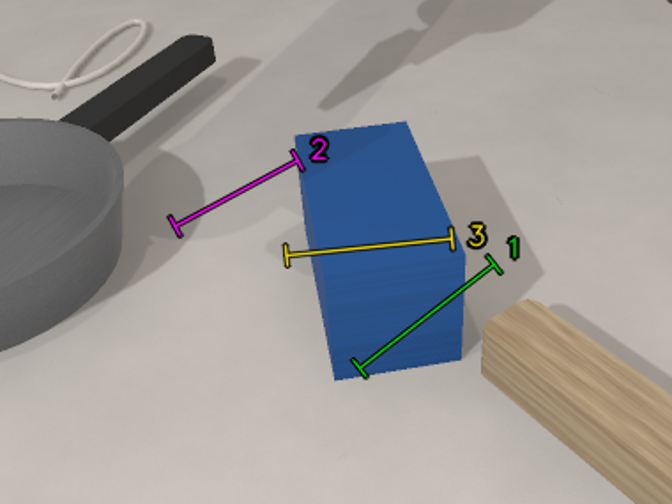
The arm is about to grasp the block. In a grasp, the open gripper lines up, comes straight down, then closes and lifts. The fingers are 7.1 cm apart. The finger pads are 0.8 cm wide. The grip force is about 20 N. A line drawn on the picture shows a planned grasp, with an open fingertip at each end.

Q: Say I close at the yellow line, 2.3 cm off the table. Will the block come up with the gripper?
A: Yes.
